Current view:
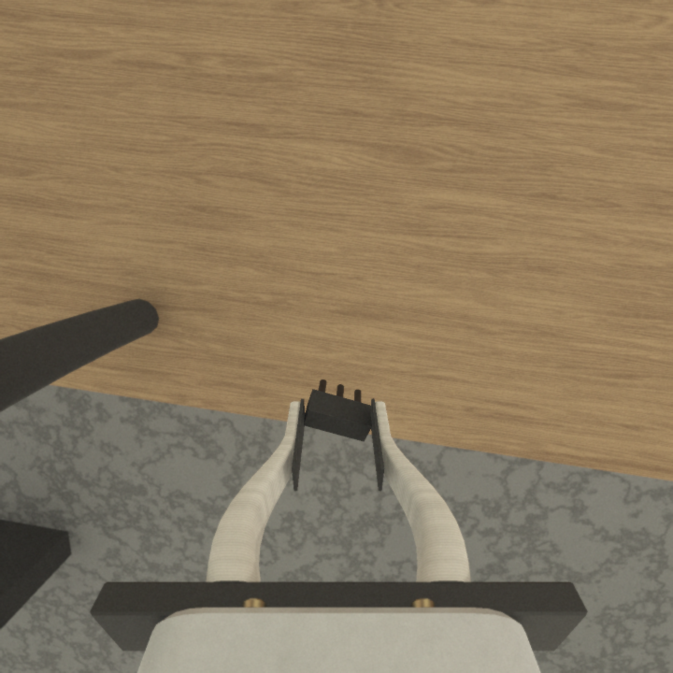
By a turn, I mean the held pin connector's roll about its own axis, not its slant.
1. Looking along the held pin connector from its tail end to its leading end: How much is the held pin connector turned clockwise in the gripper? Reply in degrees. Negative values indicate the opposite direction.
17
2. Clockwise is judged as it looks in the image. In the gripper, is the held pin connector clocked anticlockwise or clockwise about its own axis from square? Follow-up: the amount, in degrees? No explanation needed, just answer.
17° clockwise
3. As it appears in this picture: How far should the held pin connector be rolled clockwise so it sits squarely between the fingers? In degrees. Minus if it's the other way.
-17
